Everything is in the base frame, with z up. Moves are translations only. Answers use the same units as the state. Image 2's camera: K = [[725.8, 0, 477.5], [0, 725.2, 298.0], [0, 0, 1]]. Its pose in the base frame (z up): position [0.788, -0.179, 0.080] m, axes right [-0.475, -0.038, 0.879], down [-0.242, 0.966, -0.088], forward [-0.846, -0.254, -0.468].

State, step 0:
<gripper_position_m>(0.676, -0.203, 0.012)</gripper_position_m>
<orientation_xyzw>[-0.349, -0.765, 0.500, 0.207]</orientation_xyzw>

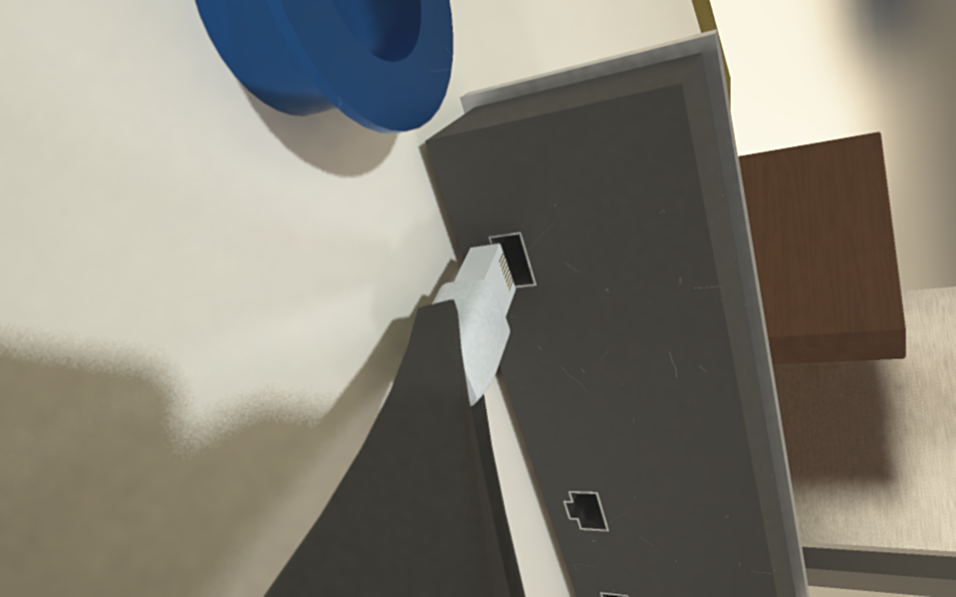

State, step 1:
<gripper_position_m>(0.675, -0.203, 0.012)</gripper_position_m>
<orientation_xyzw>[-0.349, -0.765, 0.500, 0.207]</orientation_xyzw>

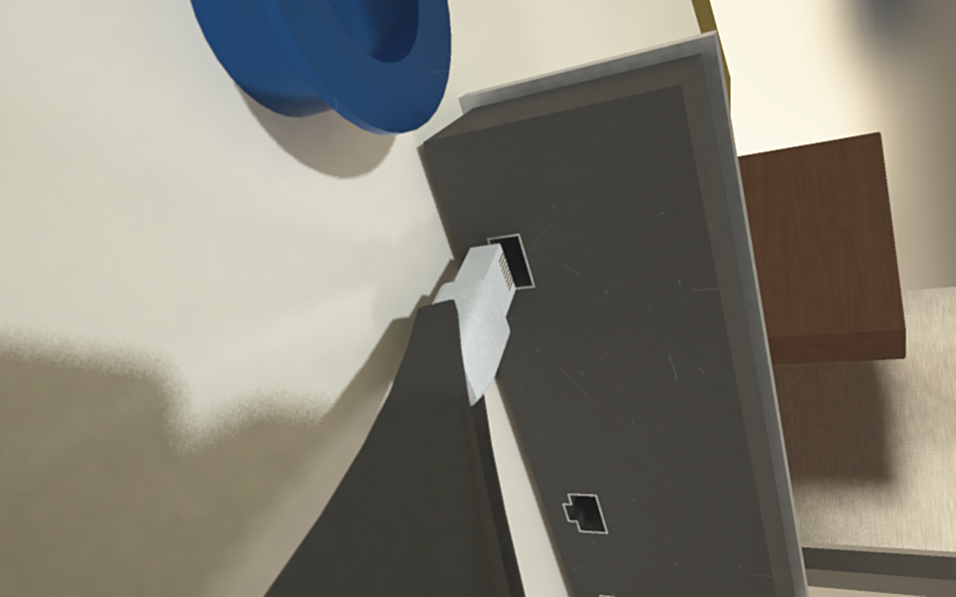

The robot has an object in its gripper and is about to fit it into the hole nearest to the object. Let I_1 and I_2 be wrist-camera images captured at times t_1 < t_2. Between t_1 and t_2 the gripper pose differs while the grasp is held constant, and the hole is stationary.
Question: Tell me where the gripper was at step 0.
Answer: (0.676, -0.203, 0.012)
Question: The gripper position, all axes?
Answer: (0.675, -0.203, 0.012)
